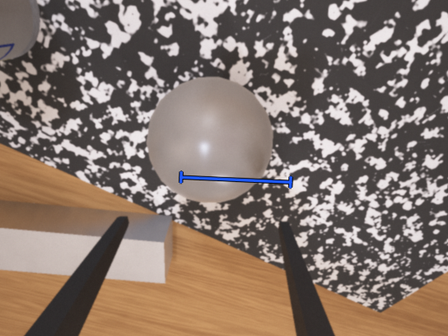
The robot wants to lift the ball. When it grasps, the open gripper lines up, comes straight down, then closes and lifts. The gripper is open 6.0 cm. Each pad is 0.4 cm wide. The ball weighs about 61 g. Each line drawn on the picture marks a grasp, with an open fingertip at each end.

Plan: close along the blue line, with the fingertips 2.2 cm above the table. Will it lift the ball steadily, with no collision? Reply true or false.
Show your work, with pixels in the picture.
Open fingertips: [181, 177] and [290, 182]
Way in: clear.
The fingers overlap it by 2.2 cm from their tips.
They only catch its edge, so the first finger pushes it aside.
Answer: false
